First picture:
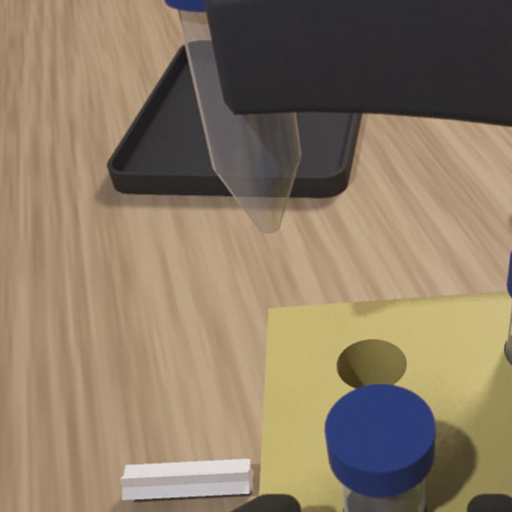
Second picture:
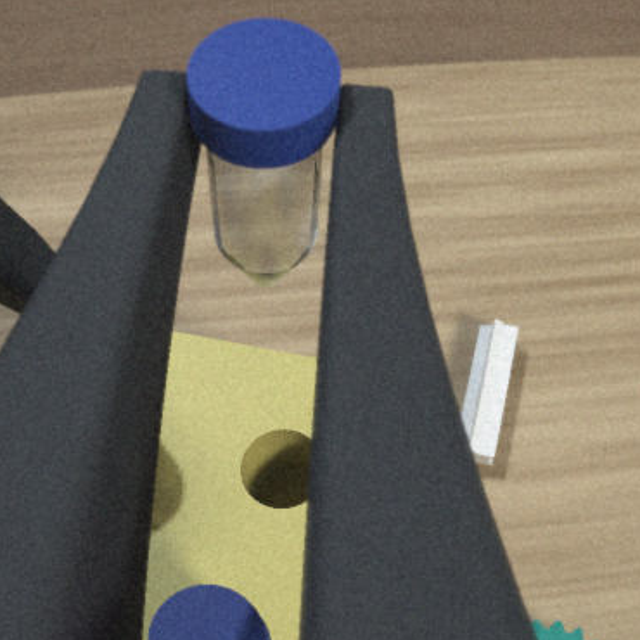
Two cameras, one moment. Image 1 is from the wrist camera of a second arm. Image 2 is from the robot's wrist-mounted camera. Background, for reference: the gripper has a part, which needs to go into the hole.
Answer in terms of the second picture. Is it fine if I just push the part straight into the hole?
Not yet. Tilt the part's top 5° to the left, pivoting on its tip. Move the part 6 mm to the left and 16 mm toward the viewer. Then push it straight in.
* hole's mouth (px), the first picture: [371, 364]
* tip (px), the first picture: [269, 228]
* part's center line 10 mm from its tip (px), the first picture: [260, 177]
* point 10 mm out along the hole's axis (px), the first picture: [369, 332]
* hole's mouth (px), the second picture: [282, 468]
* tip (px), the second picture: [266, 276]
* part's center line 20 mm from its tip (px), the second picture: [265, 201]
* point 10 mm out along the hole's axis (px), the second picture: [276, 449]
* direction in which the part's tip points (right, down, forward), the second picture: [-0.11, 0.54, 0.83]
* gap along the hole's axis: 40 mm
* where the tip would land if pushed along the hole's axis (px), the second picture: [290, 385]
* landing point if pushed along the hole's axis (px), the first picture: [295, 378]
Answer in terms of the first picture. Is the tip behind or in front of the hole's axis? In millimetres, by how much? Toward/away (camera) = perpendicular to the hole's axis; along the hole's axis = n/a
in front, 1 mm
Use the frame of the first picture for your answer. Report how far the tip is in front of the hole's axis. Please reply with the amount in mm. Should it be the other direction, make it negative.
1
